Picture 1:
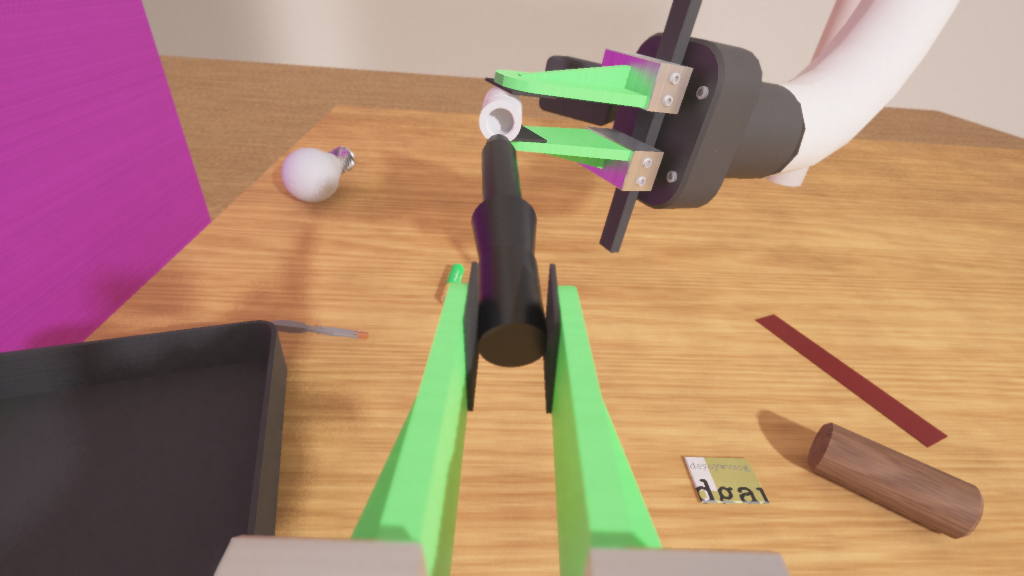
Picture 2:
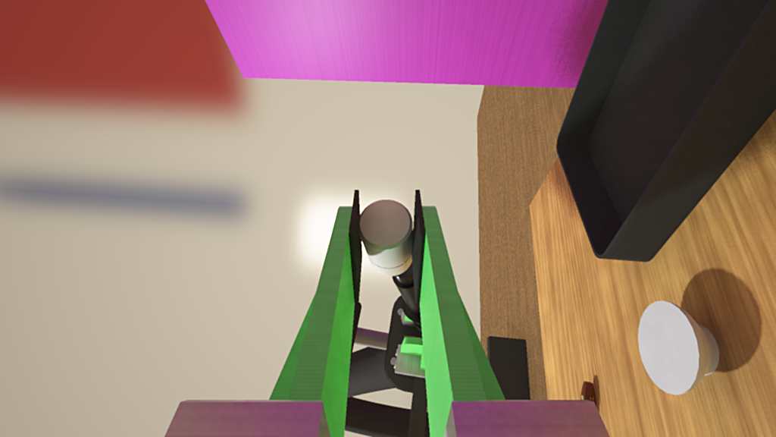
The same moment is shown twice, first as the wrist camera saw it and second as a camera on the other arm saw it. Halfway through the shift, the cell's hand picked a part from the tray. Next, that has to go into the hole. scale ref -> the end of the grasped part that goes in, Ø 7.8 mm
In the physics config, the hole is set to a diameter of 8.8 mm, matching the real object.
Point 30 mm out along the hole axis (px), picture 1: (496, 153)
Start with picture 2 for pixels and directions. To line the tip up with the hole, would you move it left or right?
Left
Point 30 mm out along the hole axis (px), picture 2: (395, 280)
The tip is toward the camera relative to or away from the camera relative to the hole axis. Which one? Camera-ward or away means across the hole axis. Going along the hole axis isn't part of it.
Toward
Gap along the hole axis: 12 mm
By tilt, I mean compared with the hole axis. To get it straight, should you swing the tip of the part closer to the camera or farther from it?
closer
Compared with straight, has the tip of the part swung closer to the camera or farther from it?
farther
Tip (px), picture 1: (498, 145)
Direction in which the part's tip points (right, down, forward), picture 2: [-0.23, -0.51, -0.83]
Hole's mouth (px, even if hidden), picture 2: (390, 254)
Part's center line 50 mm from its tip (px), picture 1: (505, 246)
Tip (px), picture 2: (403, 267)
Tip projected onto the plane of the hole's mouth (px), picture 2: (401, 255)
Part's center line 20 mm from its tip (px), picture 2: (412, 287)
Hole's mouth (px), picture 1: (500, 122)
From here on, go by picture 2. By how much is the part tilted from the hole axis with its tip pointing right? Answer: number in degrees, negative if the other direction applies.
-8
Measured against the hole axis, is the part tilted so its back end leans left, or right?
Right
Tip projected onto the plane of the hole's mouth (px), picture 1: (499, 133)
